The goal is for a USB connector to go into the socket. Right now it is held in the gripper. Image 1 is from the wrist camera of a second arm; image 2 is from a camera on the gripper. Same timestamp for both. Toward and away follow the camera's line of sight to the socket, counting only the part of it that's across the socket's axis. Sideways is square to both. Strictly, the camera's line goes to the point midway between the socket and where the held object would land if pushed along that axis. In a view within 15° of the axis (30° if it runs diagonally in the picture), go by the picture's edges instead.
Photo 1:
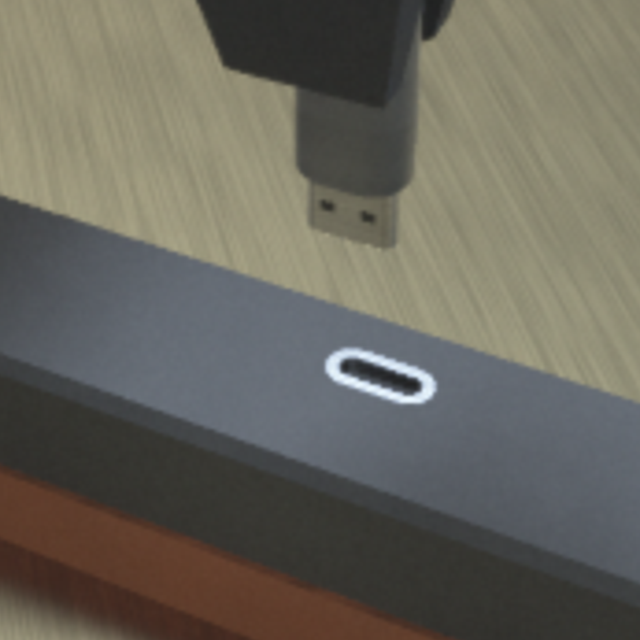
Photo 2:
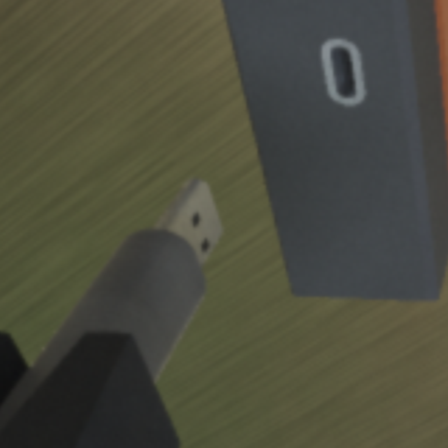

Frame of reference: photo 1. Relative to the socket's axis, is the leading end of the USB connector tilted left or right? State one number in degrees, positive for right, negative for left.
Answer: 0
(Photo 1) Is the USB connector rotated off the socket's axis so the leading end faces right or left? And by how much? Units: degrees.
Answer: 0 degrees
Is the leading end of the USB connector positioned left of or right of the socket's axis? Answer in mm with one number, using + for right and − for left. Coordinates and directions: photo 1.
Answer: -3
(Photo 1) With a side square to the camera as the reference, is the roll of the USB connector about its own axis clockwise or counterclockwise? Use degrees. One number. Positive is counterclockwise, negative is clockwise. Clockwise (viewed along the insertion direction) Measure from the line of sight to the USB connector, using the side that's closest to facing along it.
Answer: -22
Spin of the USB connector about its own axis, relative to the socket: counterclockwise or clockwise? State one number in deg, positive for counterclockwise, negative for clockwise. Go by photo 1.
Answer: 2
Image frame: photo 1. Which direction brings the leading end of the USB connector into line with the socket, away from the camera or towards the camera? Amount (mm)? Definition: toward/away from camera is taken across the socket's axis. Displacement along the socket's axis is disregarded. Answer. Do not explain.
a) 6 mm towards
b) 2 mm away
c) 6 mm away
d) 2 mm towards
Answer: c
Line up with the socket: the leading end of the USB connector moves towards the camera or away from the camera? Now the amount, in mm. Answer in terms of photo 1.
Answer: Away, 6 mm
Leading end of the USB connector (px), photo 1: (353, 233)
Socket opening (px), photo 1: (380, 376)
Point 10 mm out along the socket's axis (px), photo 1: (382, 297)
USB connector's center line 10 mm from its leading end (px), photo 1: (354, 141)
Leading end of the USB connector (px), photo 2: (205, 206)
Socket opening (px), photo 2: (343, 72)
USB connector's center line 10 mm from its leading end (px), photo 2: (149, 293)
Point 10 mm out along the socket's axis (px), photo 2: (314, 125)
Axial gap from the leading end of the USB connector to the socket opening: 23 mm
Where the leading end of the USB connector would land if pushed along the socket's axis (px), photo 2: (293, 69)
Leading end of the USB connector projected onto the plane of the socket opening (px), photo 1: (349, 419)
